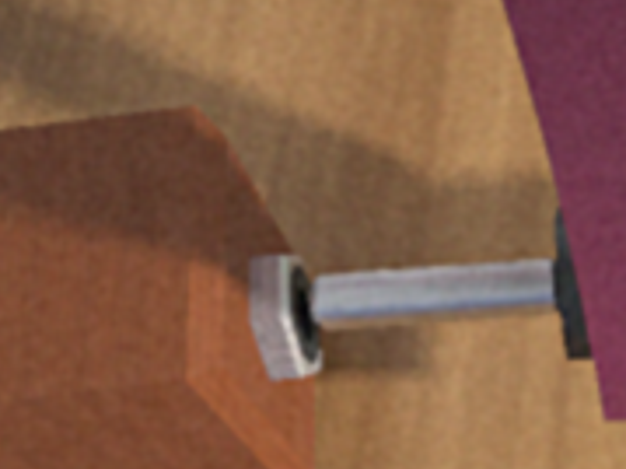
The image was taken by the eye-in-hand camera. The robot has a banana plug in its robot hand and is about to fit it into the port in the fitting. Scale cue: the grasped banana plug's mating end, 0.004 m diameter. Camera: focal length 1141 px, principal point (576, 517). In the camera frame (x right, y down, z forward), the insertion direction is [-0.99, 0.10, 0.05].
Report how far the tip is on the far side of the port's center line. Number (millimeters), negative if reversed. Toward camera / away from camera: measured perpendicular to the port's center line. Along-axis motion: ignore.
-4.0
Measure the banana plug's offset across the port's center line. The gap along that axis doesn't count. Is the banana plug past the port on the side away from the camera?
No
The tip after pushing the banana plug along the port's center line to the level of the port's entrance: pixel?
(289, 306)
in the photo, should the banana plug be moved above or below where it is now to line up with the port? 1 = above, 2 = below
2
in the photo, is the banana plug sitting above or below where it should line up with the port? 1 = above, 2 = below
1
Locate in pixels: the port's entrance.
(304, 315)
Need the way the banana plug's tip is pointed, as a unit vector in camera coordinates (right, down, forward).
[-1.00, 0.06, 0.07]
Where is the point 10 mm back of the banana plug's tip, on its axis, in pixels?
(452, 293)
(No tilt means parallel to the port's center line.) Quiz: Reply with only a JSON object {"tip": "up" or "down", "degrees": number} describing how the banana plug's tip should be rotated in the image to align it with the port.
{"tip": "down", "degrees": 2}
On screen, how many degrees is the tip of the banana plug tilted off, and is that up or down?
2°, up
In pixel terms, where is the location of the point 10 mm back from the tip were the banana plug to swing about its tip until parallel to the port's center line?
(452, 288)
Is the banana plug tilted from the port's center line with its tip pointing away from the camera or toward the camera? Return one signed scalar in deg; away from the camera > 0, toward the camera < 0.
2
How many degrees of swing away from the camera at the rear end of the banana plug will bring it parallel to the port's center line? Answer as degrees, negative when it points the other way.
2
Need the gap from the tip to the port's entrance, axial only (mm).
2.0
